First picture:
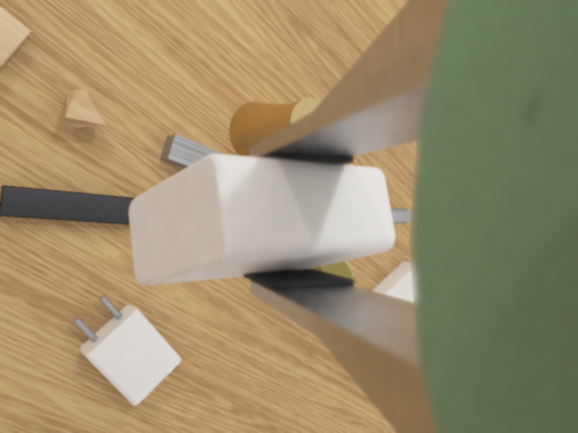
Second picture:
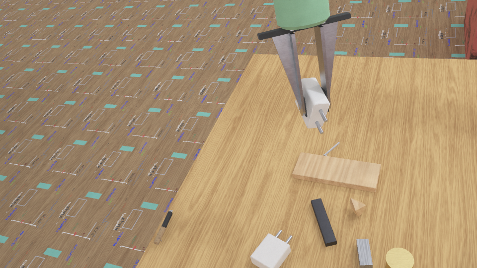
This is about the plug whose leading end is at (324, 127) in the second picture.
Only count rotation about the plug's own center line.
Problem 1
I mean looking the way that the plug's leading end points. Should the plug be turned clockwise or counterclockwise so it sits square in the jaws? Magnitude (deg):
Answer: Clockwise, 13°
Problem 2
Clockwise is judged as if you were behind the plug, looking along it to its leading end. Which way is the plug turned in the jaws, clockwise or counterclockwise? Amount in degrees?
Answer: Counterclockwise, 13°
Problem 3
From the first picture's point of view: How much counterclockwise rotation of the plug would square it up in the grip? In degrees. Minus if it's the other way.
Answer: -13
